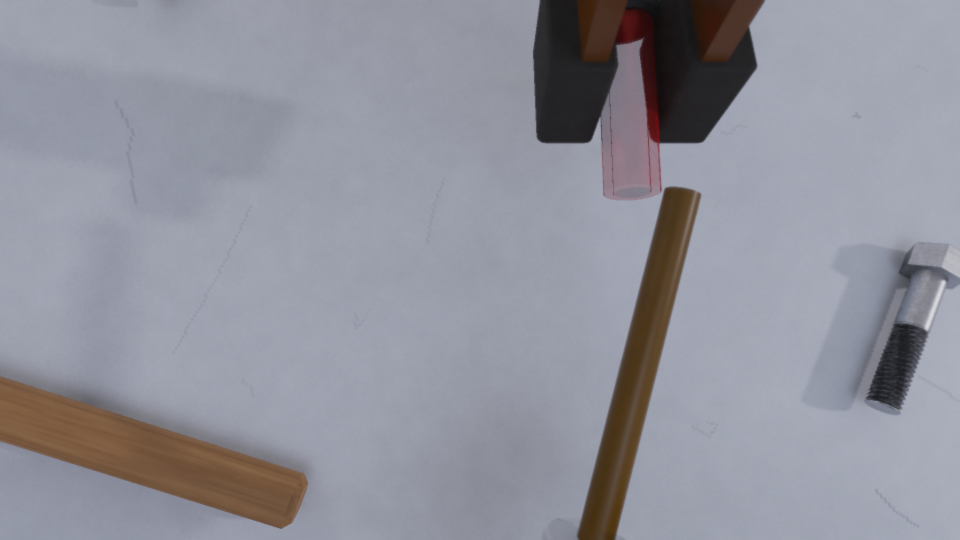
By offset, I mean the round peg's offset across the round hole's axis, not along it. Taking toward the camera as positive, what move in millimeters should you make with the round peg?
-5.6 mm

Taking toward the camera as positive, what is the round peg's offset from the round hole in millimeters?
5.6 mm

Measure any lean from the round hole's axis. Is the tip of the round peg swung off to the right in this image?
Yes.

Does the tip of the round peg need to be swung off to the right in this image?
No.

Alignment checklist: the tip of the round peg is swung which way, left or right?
right

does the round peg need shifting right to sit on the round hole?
no

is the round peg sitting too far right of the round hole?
yes

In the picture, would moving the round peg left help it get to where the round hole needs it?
Yes
